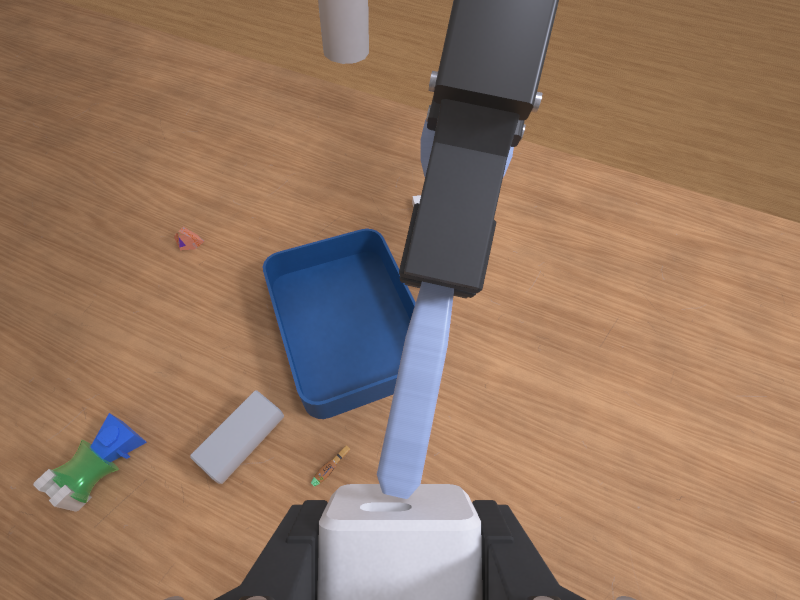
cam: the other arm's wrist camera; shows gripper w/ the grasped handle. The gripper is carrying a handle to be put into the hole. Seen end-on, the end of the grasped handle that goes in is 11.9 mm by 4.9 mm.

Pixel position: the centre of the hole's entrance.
[385, 506]
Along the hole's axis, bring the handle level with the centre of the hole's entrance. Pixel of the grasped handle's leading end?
[395, 506]
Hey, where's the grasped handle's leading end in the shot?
[395, 494]
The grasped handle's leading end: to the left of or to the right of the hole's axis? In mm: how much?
Right, 2 mm
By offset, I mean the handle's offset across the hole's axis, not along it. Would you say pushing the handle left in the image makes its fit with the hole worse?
No
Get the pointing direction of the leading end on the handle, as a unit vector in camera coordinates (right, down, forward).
[-0.21, 0.97, -0.15]
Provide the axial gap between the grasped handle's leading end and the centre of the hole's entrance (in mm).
3 mm
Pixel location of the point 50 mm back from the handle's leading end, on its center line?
[432, 311]
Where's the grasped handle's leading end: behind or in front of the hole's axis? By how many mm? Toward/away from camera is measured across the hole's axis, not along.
0 mm
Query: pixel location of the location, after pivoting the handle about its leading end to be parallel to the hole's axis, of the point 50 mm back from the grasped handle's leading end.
[395, 306]
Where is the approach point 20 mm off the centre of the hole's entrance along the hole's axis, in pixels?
[386, 428]
